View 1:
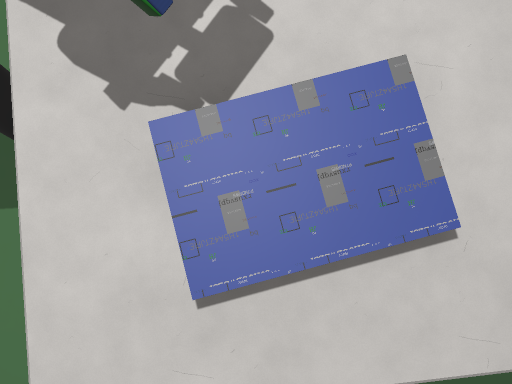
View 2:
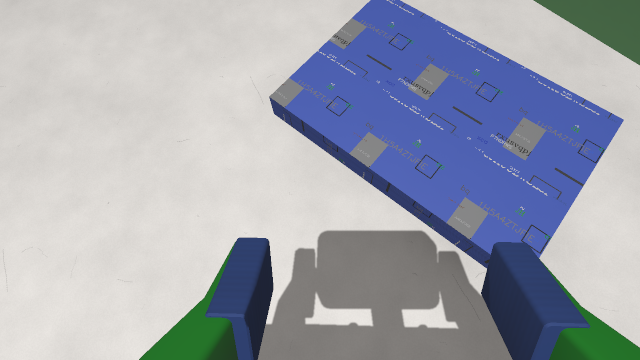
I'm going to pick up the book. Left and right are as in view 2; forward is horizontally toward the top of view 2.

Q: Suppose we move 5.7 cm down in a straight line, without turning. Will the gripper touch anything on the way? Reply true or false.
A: false
